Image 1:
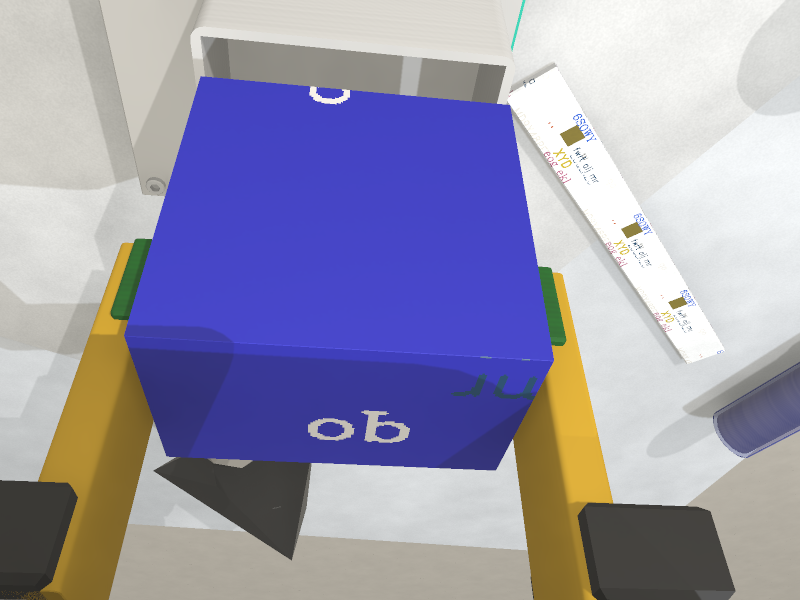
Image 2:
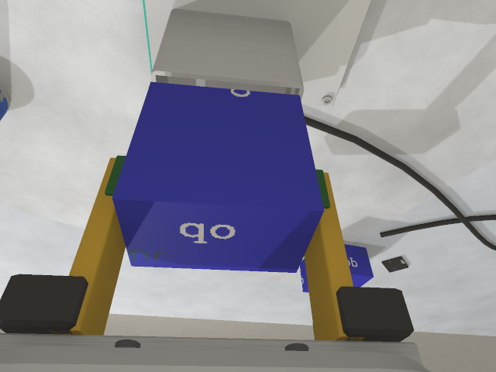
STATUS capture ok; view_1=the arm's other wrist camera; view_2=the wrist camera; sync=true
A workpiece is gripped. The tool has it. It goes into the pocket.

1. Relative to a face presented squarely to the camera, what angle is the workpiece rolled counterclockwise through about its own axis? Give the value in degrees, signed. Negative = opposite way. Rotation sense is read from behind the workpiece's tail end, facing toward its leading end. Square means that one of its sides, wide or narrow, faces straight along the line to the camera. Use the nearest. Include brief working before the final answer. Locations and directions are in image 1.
Across its leading end, its midline runs from (210, 153) to (489, 176)
Square to the camera, that would run from (211, 155) to (490, 174)
So it's rolled about 1° clockwise
Answer: -1
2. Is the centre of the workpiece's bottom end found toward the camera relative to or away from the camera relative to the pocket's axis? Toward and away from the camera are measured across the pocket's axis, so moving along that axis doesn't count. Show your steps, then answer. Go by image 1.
Image 1: leading end at (352, 165), pocket at (350, 131)
Image 2: leading end at (224, 125), pocket at (226, 118)
Let g be the gap along the axis, d the offset away from image 1's camera, and s the offset to the right in image 1
s ≈ 0.8 mm
In image 1 it looks 6.6 mm out along the axis: 0.59 g + 0.81 d = 6.6
In image 2 it looks 3.2 mm out along the axis: 0.62 g - 0.78 d - 0.01 s = 3.2
Solving: g = 8.0 mm, d = 2.3 mm
Answer: Away
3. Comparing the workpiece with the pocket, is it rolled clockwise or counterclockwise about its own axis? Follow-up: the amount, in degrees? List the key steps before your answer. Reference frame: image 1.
Across its leading end, its midline runs from (210, 153) to (489, 176)
Matched to the pocket, that would run from (210, 153) to (489, 176)
So it's rolled about 0°
Answer: 0°
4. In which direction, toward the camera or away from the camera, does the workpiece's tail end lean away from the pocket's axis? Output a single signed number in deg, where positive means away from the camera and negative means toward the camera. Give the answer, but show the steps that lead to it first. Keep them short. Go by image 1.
Leading end at (352, 165)
50 mm back along its center line: (341, 372)
If it were straight, that would be at (342, 365)
The difference has a component of 6.6 px away from the camera
At about 3.56 px/mm, that's 6.6 / 3.56 = 1.9 mm
Its tail end leans asin(1.9 / 50) = 2° that way, so its leading end points toward the camera
Answer: 2
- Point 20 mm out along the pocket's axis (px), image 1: (347, 194)
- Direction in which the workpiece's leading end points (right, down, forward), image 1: [-0.01, -0.79, 0.62]
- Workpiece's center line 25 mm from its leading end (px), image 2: (221, 167)
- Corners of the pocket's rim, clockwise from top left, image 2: (155, 75), (299, 88), (282, 152), (162, 143)
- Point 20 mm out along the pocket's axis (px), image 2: (224, 149)
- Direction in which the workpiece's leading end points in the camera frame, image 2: [-0.02, -0.74, 0.67]
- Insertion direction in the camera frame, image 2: [-0.01, -0.76, 0.65]
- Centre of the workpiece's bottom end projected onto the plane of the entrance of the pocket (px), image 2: (224, 113)
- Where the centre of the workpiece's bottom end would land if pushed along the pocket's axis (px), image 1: (354, 140)
